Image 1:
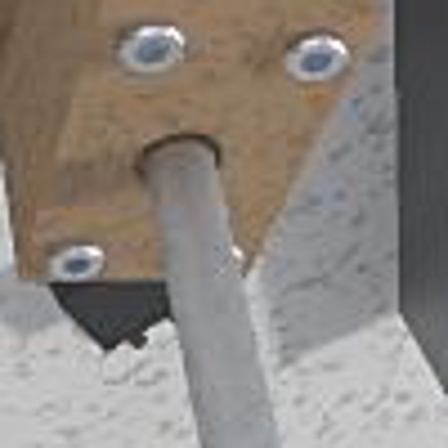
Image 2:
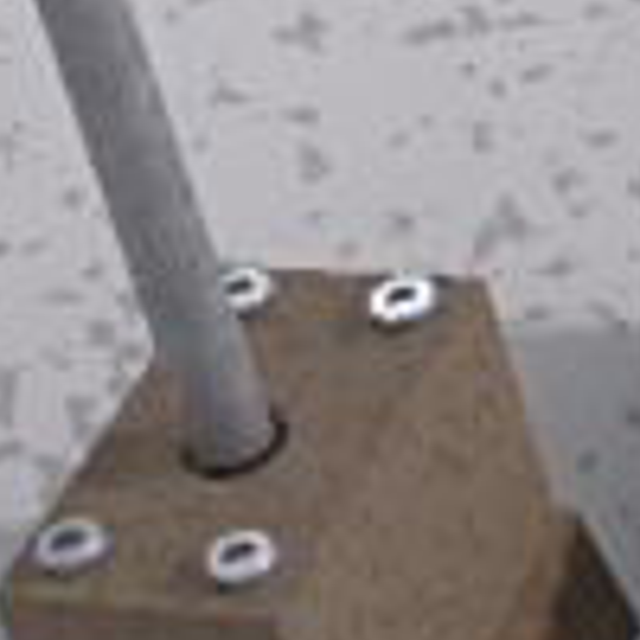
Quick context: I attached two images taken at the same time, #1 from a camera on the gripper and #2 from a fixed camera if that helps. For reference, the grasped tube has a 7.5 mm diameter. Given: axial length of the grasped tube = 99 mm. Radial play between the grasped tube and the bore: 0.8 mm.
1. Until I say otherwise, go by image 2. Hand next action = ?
It's lined up and straight, so push it straight in.

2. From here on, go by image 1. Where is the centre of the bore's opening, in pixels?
[178, 163]

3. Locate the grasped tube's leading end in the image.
[178, 164]

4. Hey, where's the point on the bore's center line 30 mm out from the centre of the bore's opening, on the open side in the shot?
[231, 401]

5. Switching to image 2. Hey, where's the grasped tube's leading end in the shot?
[233, 440]

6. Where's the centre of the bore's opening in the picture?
[233, 442]

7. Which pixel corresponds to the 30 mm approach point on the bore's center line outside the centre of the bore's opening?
[138, 163]

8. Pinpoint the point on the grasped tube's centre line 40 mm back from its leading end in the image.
[103, 63]

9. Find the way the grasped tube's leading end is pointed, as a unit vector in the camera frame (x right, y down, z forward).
[0.25, 0.86, 0.45]

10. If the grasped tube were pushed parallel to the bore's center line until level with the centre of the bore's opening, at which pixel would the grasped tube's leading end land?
[234, 442]

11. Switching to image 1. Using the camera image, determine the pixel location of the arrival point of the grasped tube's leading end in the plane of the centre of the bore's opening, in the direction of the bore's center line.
[178, 163]

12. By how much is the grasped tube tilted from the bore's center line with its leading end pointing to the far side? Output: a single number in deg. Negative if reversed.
0
